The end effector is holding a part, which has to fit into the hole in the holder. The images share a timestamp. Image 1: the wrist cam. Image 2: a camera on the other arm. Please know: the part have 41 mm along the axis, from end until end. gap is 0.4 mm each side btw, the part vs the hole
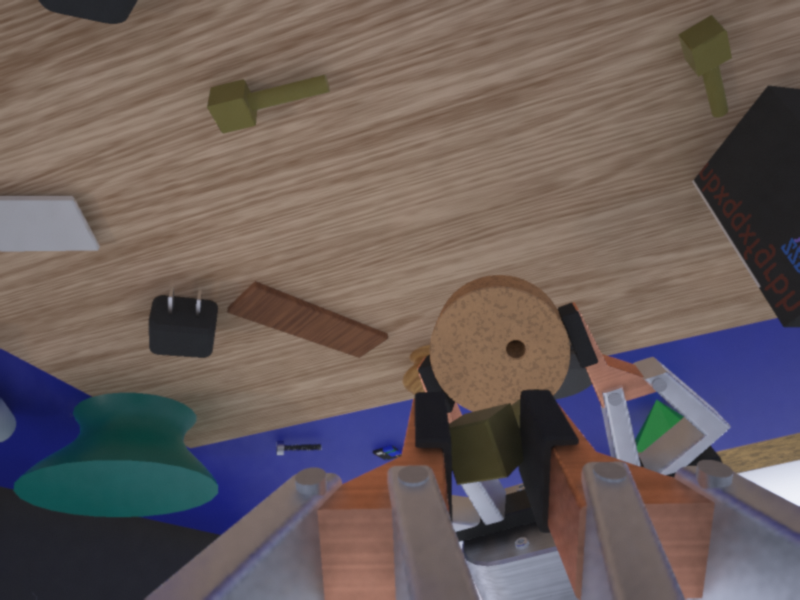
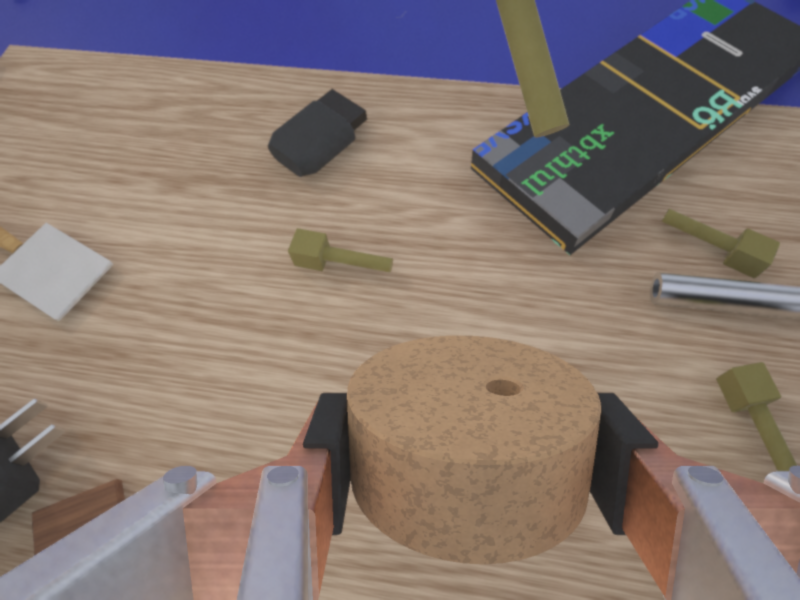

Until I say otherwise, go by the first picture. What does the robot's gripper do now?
Swing the part's back end 21° to the right and 10° further from the camera, pivoting on its tip. Shift the part 0.5 cm to the left and 0.3 cm further from the camera. Then guide it straight in.
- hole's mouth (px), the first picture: [515, 349]
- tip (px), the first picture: [537, 400]
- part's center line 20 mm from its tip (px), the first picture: [509, 422]
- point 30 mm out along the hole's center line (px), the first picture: [518, 383]
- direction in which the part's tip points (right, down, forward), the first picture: [0.53, -0.09, 0.84]
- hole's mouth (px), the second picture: [503, 385]
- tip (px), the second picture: [551, 131]
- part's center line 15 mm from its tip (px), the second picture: [527, 43]
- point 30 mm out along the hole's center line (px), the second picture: [513, 236]
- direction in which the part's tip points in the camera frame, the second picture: [0.29, 0.95, 0.07]
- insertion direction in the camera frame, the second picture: [0.00, 0.94, 0.33]
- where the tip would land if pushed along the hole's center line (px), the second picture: [529, 382]
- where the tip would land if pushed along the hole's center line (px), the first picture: [529, 341]
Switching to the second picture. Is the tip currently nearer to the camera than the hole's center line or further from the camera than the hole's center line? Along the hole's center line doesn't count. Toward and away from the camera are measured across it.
further
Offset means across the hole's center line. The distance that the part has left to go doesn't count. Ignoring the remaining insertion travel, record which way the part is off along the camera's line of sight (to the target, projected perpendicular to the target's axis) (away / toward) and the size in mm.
Away, 2 mm
